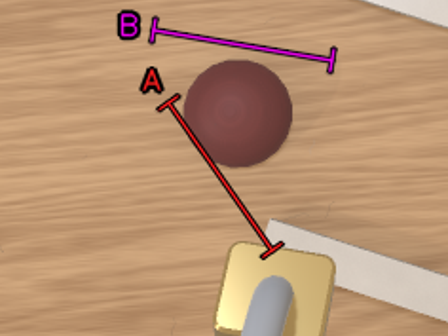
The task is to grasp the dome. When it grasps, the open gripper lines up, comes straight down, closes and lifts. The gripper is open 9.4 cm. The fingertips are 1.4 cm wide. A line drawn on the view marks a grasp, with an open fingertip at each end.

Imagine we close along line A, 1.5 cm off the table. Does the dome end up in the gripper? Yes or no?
No
